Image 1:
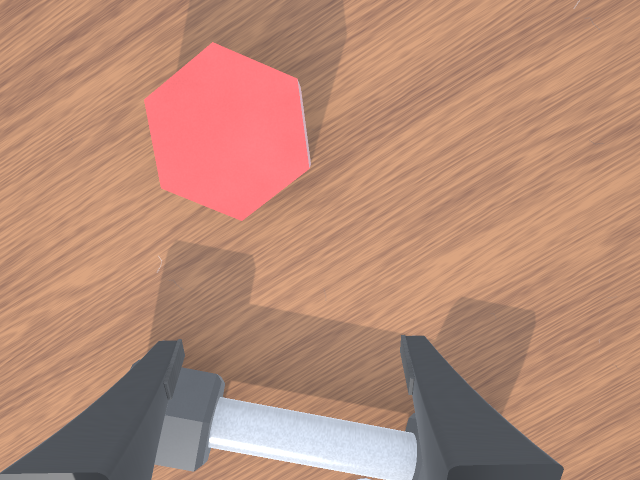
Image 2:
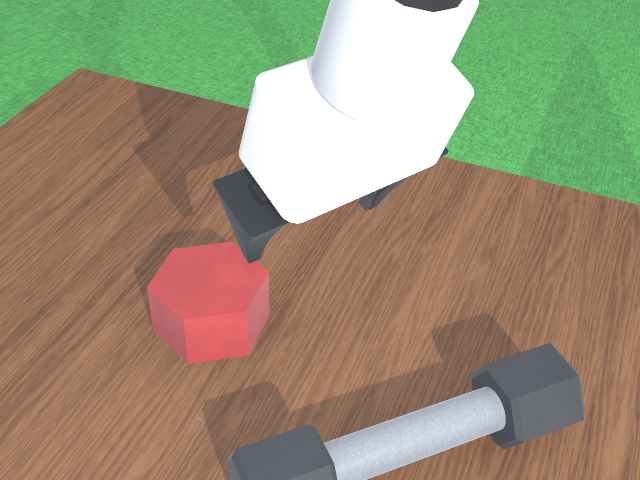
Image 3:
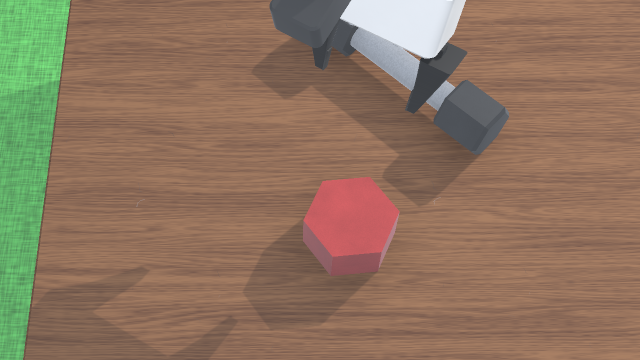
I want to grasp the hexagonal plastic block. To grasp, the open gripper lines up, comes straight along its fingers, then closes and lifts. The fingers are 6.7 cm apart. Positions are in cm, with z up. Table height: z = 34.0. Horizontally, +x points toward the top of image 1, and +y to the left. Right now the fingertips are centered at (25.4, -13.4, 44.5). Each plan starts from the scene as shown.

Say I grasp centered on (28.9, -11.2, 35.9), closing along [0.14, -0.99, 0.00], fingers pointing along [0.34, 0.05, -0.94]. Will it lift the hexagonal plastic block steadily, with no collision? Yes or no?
No

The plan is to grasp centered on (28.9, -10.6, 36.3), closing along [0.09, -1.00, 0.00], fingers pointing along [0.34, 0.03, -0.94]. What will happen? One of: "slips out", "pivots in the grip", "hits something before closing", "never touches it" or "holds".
slips out

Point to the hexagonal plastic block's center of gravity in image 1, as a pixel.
(235, 134)
